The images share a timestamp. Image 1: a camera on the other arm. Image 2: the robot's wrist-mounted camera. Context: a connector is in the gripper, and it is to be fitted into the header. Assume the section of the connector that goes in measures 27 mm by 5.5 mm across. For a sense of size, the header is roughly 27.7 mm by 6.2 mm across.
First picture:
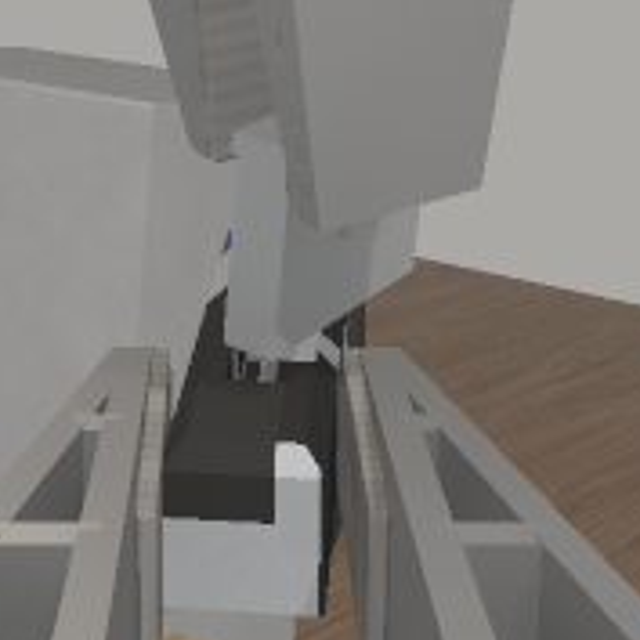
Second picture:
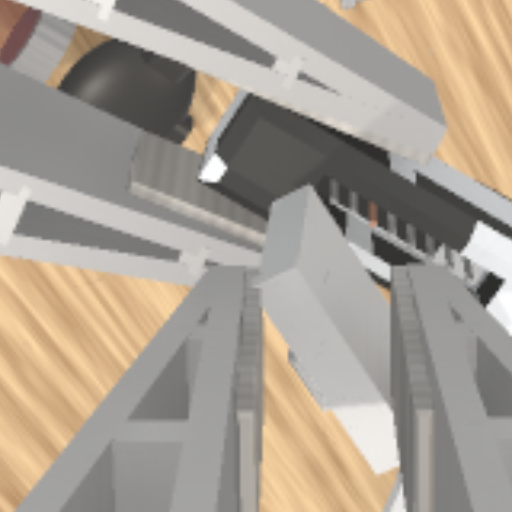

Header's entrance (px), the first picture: x=270, y=316
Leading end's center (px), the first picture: x=323, y=306
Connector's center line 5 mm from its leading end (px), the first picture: x=328, y=260
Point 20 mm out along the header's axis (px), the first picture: x=270, y=132
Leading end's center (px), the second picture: x=345, y=274
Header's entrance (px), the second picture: x=402, y=246
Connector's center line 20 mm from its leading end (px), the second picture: x=337, y=367
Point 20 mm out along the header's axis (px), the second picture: x=408, y=324
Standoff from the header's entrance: 3.9 mm
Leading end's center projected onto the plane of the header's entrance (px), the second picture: x=345, y=260
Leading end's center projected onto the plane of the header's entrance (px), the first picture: x=323, y=341
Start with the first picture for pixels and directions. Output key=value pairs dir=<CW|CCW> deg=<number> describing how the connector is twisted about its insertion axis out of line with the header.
dir=CW deg=28
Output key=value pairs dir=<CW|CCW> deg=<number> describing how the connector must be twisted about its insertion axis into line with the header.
dir=CCW deg=28
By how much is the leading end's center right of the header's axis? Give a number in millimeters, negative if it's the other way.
5.3
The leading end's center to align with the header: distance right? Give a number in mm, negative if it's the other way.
-5.3
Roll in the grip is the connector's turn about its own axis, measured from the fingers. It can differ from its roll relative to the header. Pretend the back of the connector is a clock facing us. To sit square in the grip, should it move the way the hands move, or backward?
It should move the way the hands move, 30°.
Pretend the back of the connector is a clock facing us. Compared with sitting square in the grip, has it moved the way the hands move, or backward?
It has moved backward, 30°.
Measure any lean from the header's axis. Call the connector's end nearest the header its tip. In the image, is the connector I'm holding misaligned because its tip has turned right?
No
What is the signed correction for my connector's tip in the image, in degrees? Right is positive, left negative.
5°
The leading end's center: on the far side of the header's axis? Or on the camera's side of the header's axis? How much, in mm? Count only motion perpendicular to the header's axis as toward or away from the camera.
Camera's side, 5.5 mm
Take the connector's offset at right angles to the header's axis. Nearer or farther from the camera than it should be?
nearer
